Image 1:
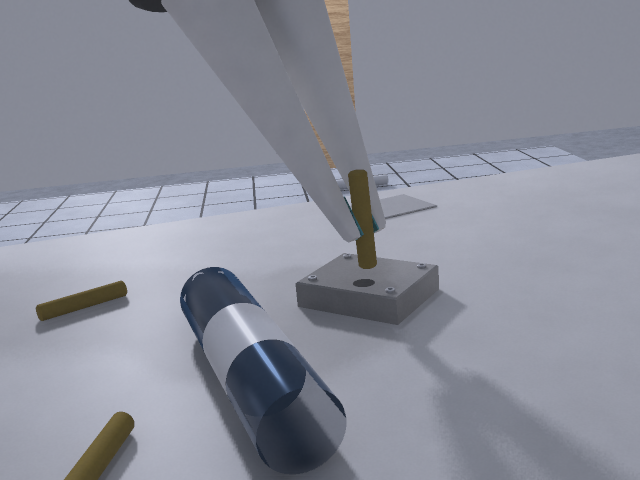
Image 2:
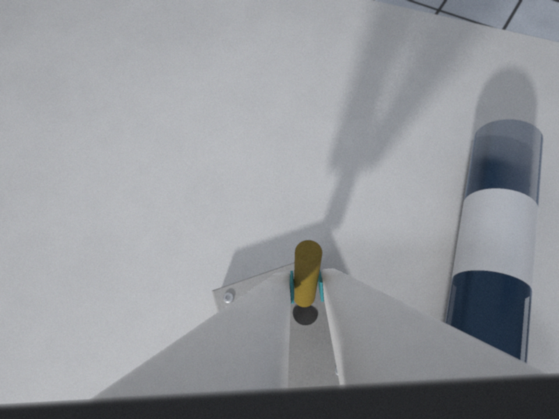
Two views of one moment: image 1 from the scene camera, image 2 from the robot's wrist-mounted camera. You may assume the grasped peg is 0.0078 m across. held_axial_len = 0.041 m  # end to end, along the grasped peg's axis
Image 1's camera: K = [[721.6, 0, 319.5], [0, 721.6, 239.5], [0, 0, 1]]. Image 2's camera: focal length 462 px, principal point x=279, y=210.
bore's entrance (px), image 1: x=363, y=282
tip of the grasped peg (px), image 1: x=368, y=266
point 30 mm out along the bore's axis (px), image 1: x=359, y=215
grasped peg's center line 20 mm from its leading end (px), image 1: x=362, y=221
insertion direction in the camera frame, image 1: [0.08, 0.95, 0.31]
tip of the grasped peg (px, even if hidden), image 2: x=304, y=297
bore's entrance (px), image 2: x=305, y=312
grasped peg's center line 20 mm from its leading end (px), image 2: x=306, y=277
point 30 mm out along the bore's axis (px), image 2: x=302, y=286
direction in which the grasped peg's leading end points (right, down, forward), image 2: [0.02, 0.47, 0.88]
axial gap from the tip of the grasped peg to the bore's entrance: 8.4 mm
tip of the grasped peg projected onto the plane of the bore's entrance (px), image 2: x=304, y=304
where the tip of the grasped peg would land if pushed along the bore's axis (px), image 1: x=369, y=284
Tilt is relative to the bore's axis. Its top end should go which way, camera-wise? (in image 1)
Away from the camera.
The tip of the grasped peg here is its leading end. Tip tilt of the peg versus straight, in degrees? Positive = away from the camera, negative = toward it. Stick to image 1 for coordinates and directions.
+2.3°
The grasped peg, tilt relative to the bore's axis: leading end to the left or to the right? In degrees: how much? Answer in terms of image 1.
2.5 degrees right
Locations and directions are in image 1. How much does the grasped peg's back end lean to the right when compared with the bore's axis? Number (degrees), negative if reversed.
-2.5
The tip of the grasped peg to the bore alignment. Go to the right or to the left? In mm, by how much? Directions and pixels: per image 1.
2.2 mm left
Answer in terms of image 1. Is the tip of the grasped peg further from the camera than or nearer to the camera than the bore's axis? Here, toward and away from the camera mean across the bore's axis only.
nearer
